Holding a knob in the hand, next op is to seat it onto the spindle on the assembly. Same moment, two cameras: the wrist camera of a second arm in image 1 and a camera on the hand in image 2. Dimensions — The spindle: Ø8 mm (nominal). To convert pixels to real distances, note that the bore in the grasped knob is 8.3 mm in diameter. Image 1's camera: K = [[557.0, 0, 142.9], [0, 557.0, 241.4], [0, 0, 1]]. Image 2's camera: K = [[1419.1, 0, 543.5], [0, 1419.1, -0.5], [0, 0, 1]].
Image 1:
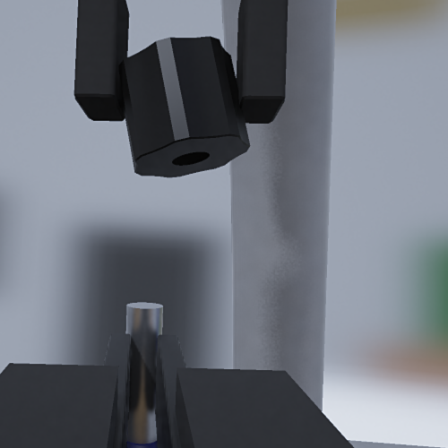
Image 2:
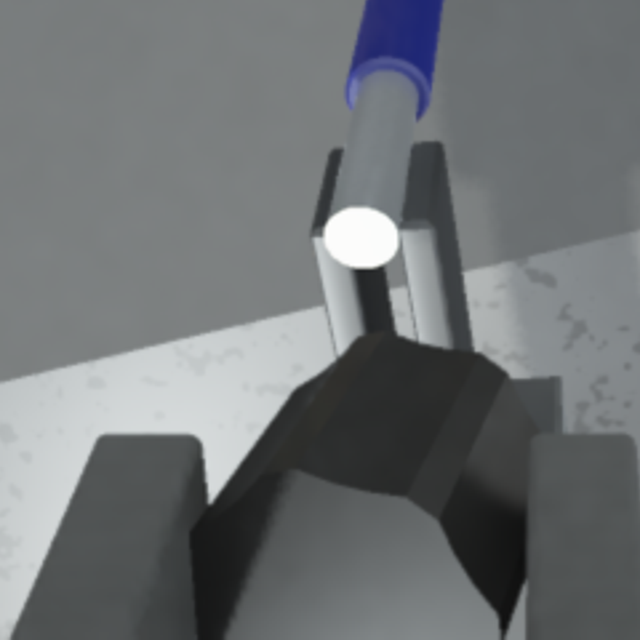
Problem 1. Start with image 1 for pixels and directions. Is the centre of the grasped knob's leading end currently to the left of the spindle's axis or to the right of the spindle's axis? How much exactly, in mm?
Right, 9.0 mm

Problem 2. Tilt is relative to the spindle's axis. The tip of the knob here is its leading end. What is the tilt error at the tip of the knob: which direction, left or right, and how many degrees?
Right, 12°

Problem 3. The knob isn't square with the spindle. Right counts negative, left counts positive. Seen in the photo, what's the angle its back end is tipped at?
12°

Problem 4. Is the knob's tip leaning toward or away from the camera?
It's leaning toward the camera.
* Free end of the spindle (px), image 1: (144, 305)
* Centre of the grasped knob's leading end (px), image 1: (190, 158)
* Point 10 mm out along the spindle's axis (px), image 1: (146, 260)
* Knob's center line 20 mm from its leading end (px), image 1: (174, 73)
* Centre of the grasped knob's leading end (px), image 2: (420, 458)
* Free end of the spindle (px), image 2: (361, 238)
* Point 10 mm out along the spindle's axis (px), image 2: (350, 297)
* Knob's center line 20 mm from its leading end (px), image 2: (342, 605)
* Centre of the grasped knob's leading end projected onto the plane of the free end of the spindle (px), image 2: (442, 237)
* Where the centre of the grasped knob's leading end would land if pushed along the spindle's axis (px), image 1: (185, 307)
